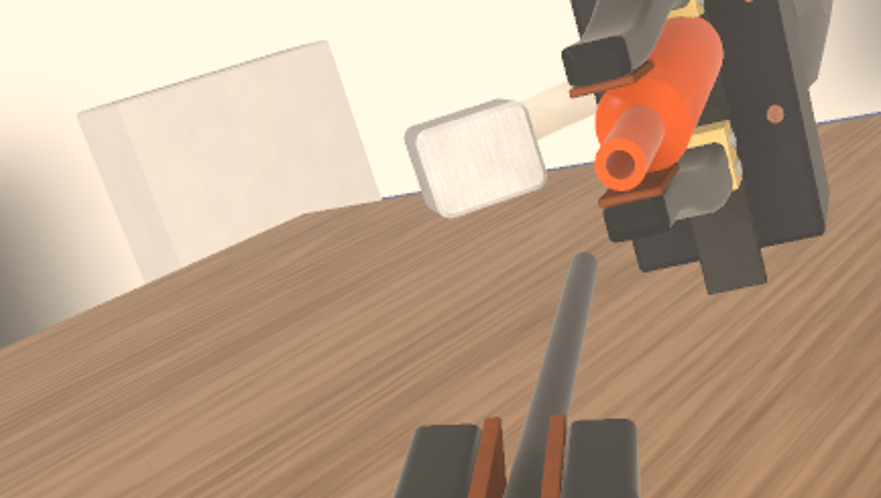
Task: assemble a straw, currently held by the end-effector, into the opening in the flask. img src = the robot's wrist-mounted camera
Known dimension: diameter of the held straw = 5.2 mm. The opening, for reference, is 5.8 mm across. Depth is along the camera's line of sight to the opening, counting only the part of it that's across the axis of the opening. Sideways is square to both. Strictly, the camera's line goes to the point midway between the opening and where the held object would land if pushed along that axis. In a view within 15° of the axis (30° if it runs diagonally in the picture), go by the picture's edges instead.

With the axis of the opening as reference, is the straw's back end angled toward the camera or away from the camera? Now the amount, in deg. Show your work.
If it were straight, the straw would be seen about 21° from end-on
It's seen about 13° from end-on
Its back end leans 21 - 13 = 8° toward the camera, so its tip points away from the camera
Answer: toward, 8°
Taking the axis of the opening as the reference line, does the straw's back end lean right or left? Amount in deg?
right, 3°
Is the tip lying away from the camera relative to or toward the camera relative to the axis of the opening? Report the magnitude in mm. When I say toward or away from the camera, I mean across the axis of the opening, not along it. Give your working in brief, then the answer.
Tip at [584, 266], opening at [620, 164]
Gap along the axis ≈ 22.9 mm
Pushed straight in, it lands at [603, 230]
Its miss has a component of 65.0 px away from the camera
Scale that way ≈ 4.91 px/mm
Offset = 65.0 / 4.91 = 13.2 mm
Answer: away, 13.2 mm
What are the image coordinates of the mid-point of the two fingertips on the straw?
[529, 468]
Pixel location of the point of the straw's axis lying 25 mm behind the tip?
[575, 300]
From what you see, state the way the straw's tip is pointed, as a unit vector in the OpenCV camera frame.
[-0.02, -0.36, 0.93]
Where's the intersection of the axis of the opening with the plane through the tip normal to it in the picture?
[602, 196]
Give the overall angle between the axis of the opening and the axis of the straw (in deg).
8°
